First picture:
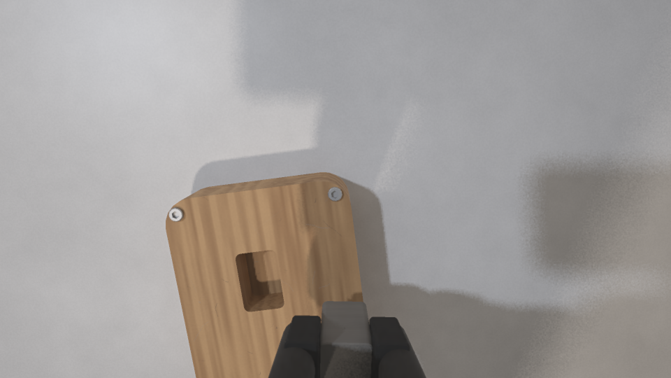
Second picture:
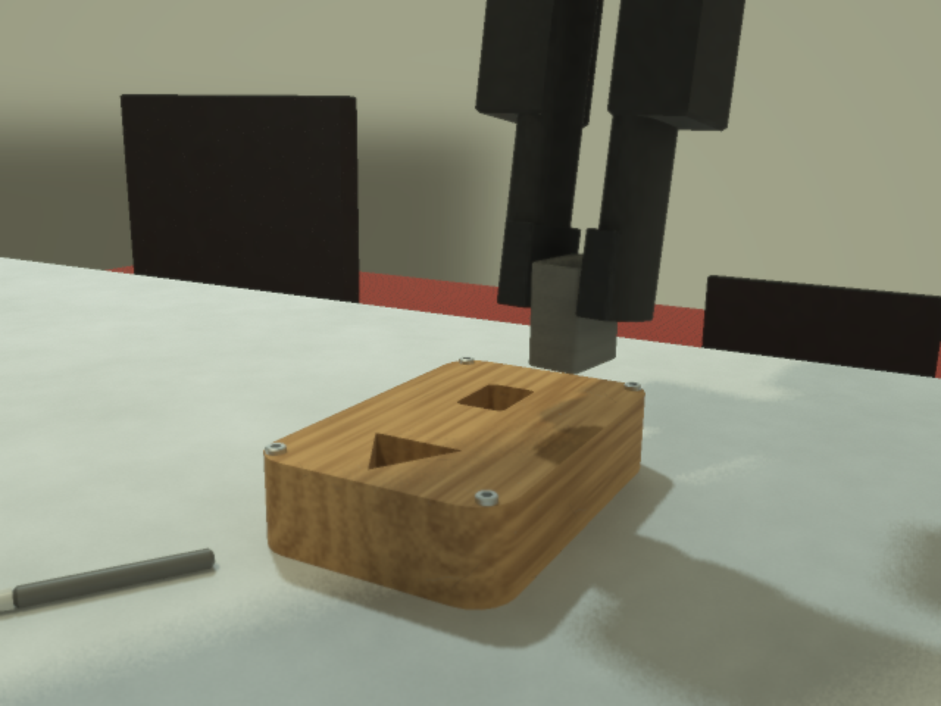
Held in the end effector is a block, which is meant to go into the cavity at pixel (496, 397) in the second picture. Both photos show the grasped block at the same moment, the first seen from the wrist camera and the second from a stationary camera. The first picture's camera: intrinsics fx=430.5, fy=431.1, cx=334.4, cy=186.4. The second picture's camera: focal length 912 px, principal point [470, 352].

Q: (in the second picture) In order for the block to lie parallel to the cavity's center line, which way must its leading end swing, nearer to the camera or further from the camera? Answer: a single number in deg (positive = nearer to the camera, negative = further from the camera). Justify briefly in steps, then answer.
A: Leading end at [572, 361]
20 mm back along its center line: [576, 290]
If it were straight, that would be at [576, 290]
The difference has a component of 0.0 px further from the camera
At about 0.69 px/mm, that's 0.0 / 0.69 = 0.0 mm
Its rear end leans asin(0.0 / 20) = 0° that way
Final answer: 0

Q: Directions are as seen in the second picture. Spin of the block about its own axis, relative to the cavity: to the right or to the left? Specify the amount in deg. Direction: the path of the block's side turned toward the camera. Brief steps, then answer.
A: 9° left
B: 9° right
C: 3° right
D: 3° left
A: Across its leading end, its midline runs from [550, 357] to [596, 366]
Matched to the cavity, that would run from [548, 358] to [598, 365]
So it's rolled about 9° to the left
Final answer: A

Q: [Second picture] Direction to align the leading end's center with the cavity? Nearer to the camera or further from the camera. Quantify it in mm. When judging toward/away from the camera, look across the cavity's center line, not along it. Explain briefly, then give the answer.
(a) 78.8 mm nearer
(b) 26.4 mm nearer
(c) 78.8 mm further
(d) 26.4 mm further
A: The second picture: leading end at [572, 361], cavity at [496, 397]
The first picture: leading end at [343, 332], cavity at [260, 281]
Let g be the gap along the axis, d the offset away from the second picture's camera, and s the offset to the right in the second picture
s ≈ 22.1 mm
In the second picture it looks 10.3 mm out along the axis: 0.95 g + 0.3 d - 0.01 s = 10.3
In the first picture it looks 34.3 mm across the axis (right is positive): -0.83 d + 0.56 s = 34.3
Solving: g = 19.4 mm, d = -26.4 mm
Final answer: d

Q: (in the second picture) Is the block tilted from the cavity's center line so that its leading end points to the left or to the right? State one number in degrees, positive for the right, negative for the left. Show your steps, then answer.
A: Leading end at [572, 361]
20 mm back along its center line: [576, 290]
If it were straight, that would be at [576, 290]
The difference has a component of 0.0 px to the right
At about 3.72 px/mm, that's 0.0 / 3.72 = 0.0 mm
Its rear end leans asin(0.0 / 20) = 0° that way
Final answer: 0

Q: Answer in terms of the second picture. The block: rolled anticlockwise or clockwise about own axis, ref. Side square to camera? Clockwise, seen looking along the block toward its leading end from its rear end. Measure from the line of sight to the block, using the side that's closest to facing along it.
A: clockwise
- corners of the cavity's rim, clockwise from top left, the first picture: [234, 254], [275, 249], [285, 307], [244, 312]
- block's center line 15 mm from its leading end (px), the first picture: [344, 355]
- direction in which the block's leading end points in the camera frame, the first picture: [0.00, -0.17, 0.99]
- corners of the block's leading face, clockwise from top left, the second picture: [528, 365], [571, 349], [616, 358], [574, 375]
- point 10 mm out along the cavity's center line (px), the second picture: [496, 366]
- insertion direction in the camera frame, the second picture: [-0.02, 0.97, 0.25]
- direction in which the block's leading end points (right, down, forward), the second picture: [-0.02, 0.97, 0.25]
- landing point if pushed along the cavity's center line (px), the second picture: [569, 427]
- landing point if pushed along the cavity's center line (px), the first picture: [342, 307]

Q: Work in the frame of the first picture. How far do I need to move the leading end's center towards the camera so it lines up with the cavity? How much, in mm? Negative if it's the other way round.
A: 4.7
